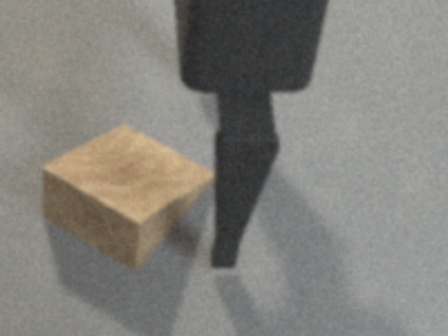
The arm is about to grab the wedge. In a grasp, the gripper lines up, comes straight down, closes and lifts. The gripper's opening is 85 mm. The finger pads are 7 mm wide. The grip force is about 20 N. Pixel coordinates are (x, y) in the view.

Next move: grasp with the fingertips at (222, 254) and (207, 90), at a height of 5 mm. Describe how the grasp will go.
A finger catches its edge, and pushes it aside.
